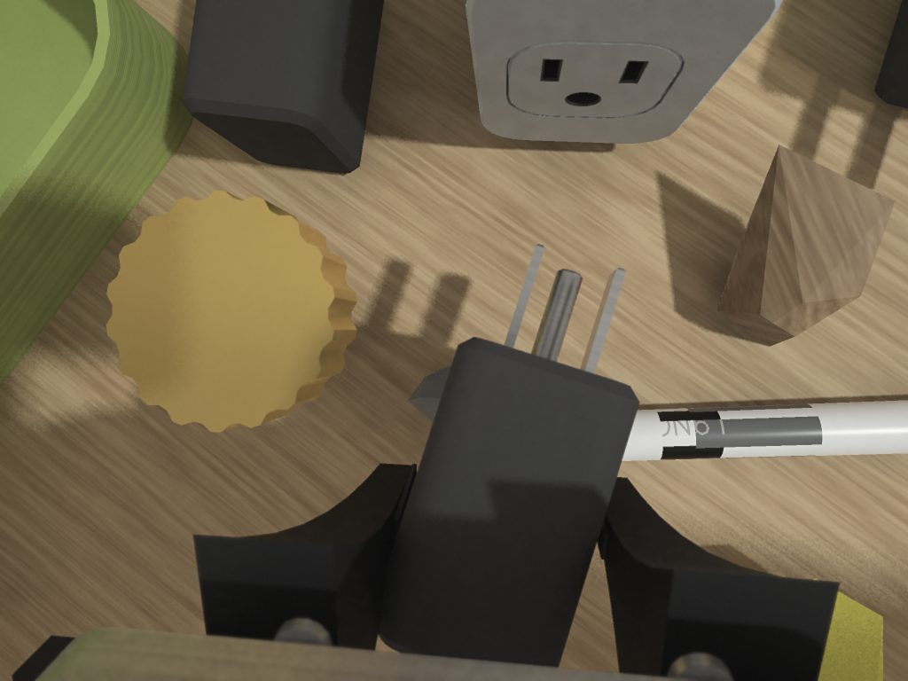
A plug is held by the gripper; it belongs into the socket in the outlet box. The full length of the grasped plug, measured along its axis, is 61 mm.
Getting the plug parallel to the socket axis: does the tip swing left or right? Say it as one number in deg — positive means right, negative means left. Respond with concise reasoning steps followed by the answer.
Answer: Tip at (574, 266)
50 mm back along its center line: (483, 555)
If it were straight, that would be at (552, 563)
The difference has a component of 68.0 px left
At about 6.11 px/mm, that's 68.0 / 6.11 = 11.1 mm
Its rear end leans asin(11.1 / 50) = 13° that way, so its tip points right
Answer: -13
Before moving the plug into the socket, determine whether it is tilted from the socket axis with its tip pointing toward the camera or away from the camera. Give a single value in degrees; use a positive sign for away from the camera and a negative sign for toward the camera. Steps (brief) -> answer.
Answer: If it were straight, the plug would be seen about 83° from end-on
It's seen about 78° from end-on
Its rear end leans 83 - 78 = 5° toward the camera, so its tip points away from the camera
Answer: 5
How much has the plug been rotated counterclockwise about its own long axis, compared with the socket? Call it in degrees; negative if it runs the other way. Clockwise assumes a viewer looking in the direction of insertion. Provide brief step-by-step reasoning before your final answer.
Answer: Across its tip, its midline runs from (533, 253) to (616, 278)
Matched to the socket, that would run from (533, 253) to (616, 278)
So it's rolled about 0°
Answer: 0
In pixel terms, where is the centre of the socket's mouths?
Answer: (587, 85)
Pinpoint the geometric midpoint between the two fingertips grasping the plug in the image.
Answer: (500, 479)
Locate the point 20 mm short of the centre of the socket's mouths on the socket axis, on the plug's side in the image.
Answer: (578, 205)
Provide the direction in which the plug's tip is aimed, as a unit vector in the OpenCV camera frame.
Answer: [0.31, -0.95, 0.04]
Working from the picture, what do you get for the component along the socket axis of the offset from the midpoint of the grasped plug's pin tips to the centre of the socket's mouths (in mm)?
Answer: 30.1 mm
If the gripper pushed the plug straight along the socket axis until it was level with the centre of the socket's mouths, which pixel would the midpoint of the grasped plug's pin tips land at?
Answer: (587, 85)
